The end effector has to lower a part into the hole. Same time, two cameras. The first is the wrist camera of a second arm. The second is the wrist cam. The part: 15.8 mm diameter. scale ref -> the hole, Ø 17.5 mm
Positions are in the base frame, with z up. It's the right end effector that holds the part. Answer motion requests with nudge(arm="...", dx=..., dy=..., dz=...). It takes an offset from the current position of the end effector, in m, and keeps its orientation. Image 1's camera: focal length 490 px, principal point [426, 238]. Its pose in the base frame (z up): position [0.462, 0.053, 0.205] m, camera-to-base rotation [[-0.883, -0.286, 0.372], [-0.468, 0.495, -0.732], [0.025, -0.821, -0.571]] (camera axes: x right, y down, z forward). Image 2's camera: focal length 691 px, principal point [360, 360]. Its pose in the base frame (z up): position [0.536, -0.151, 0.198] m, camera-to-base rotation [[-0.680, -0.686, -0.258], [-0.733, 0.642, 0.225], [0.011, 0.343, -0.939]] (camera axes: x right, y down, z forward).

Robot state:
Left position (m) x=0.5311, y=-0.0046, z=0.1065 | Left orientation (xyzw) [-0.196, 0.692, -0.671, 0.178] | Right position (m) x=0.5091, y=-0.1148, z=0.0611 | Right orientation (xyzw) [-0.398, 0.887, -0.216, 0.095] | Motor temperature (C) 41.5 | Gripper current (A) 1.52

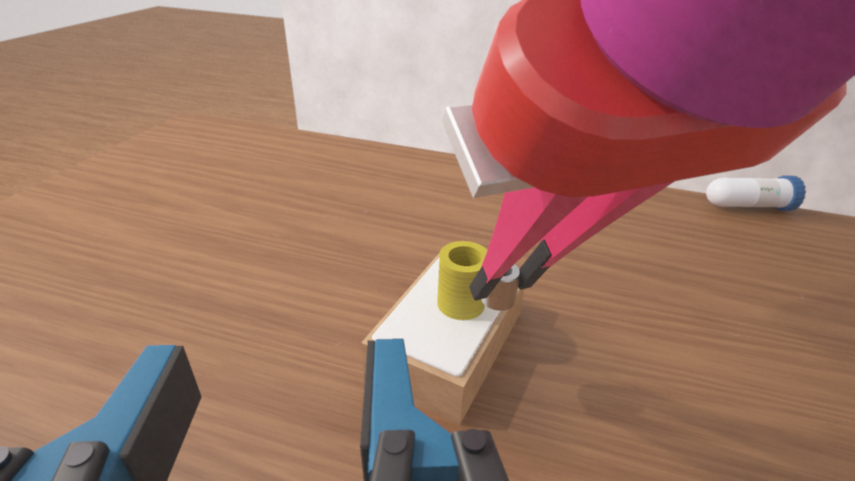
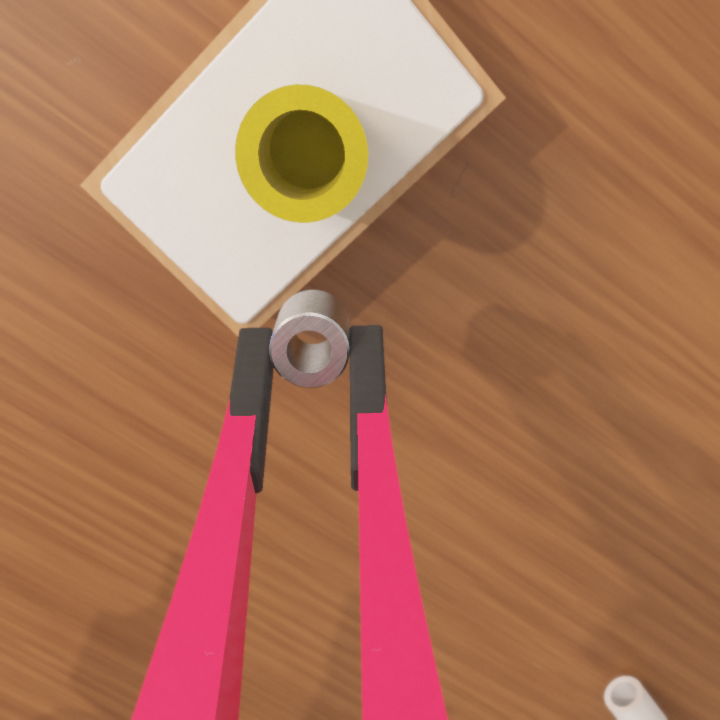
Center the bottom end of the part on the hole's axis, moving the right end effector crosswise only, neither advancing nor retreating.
nudge(arm="right", dx=0.0271, dy=-0.0229, dz=0.0000)
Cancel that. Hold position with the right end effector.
nudge(arm="right", dx=0.0000, dy=0.0000, dz=0.0000)
